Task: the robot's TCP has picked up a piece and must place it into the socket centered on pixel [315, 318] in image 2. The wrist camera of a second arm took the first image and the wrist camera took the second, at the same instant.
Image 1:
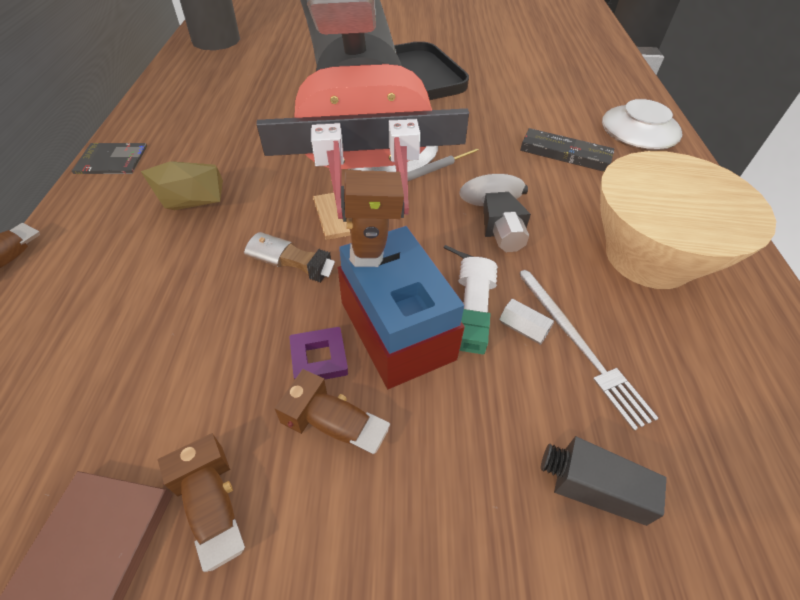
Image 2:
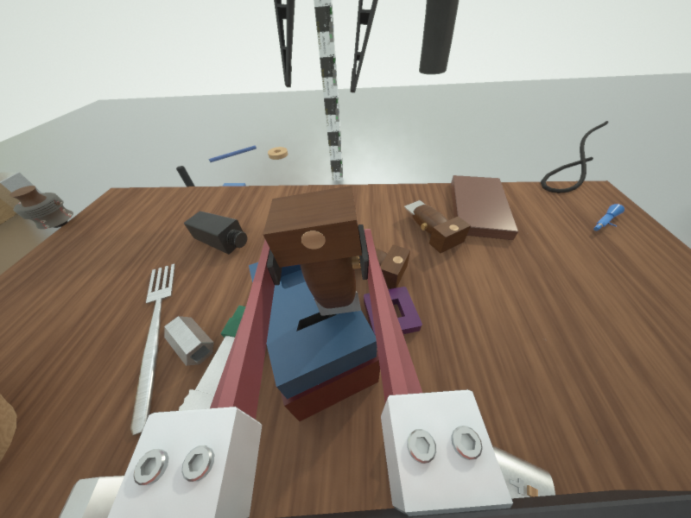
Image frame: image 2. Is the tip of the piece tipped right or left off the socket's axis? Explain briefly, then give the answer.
Tip at (340, 309)
50 mm back along its center line: (317, 232)
If it were straight, that would be at (331, 233)
The difference has a component of 12.7 px left
At about 2.86 px/mm, that's 12.7 / 2.86 = 4.4 mm
Its top leans asin(4.4 / 50) = 5° that way, so its tip points right
Final answer: Right

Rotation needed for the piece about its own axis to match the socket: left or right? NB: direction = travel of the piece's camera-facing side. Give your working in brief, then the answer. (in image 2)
Across its tip, its midline runs from (322, 311) to (359, 306)
Matched to the socket, that would run from (323, 317) to (357, 301)
So it's rolled about 20° left
Final answer: Right

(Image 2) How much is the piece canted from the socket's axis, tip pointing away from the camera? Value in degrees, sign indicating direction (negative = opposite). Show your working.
If it were straight, the piece would be seen about 31° from end-on
It's seen about 34° from end-on
Its top leans 34 - 31 = 3° away from the camera, so its tip points towards the camera
Final answer: -3

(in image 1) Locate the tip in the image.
(366, 263)

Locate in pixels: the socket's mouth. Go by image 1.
(387, 259)

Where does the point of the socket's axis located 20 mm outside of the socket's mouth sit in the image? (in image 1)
(387, 235)

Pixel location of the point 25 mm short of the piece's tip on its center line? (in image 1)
(369, 233)

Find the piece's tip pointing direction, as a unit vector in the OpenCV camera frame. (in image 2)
[0.15, 0.69, 0.71]

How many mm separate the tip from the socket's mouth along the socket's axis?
1.0 mm

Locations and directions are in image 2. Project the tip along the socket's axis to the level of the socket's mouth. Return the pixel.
(341, 310)

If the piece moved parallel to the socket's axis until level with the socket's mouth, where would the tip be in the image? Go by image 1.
(366, 265)

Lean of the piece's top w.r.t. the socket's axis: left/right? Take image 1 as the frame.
Right

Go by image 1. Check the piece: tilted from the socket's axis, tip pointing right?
No
